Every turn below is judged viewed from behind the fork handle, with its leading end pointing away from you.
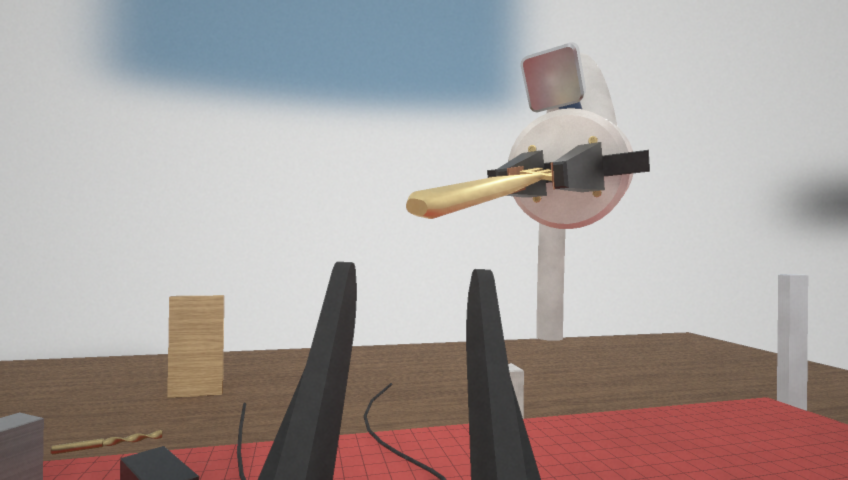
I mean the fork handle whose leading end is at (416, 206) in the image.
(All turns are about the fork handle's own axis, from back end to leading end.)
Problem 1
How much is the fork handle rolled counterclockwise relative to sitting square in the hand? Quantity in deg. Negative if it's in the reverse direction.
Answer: 16

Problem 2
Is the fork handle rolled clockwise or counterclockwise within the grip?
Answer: counterclockwise
